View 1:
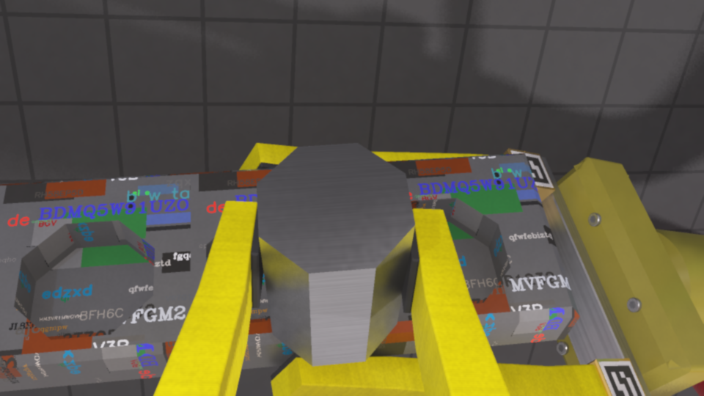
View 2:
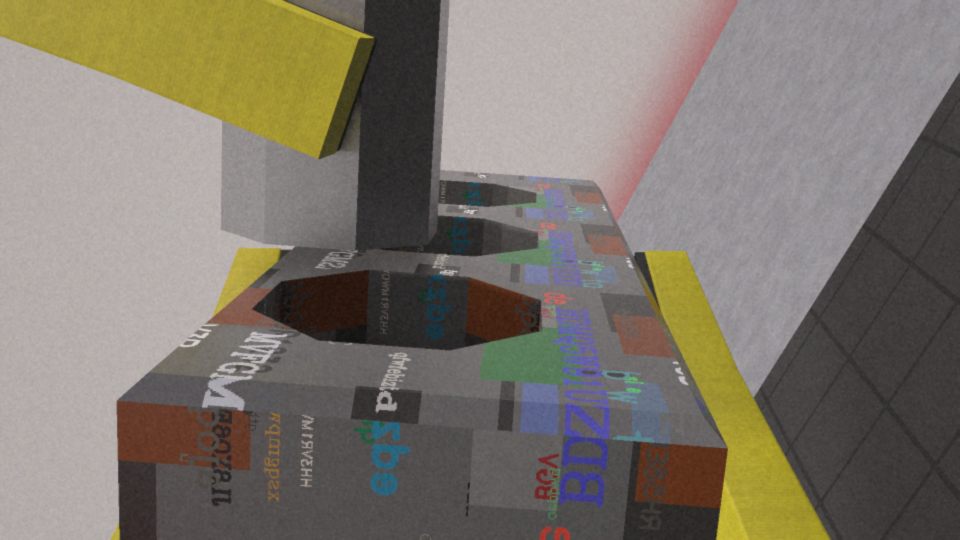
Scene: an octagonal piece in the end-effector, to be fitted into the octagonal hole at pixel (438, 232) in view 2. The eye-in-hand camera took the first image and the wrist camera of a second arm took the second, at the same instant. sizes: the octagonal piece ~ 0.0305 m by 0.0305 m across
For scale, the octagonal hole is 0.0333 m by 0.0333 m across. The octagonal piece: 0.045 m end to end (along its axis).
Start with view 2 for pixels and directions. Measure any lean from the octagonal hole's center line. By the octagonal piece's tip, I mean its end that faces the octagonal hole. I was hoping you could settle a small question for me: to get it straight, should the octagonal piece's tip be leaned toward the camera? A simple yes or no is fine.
No
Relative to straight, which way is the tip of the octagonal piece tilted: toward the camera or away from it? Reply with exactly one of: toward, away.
toward
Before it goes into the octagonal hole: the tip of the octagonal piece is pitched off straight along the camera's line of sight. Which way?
Toward the lens
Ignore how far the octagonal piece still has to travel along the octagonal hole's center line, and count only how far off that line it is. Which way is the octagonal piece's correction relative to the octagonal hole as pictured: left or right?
Right
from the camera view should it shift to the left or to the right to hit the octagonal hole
to the right
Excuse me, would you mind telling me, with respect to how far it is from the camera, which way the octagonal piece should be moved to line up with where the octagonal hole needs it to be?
Farther from the camera
